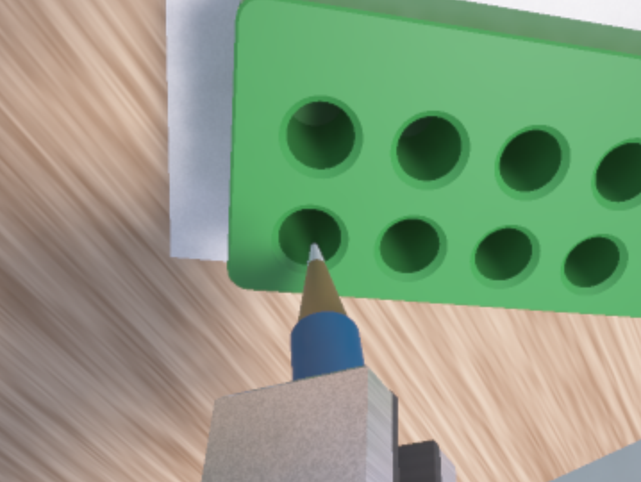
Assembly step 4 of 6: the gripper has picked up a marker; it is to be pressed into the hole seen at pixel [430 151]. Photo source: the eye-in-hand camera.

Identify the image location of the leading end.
[314, 246]
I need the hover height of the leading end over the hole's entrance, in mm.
0 mm
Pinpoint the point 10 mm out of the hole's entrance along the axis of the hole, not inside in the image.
[440, 169]
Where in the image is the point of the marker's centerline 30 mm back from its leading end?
[325, 342]
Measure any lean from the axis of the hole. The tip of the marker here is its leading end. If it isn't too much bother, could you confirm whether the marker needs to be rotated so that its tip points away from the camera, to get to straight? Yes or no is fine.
Yes
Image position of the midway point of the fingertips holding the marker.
[347, 431]
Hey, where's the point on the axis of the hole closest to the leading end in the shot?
[430, 152]
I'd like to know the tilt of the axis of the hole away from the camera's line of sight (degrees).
22°
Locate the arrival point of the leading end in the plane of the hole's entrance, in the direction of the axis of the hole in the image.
[314, 245]
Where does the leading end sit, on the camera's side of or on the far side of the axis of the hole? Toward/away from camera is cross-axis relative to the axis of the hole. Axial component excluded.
Far side
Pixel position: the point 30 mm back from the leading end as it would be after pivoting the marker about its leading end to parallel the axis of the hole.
[321, 322]
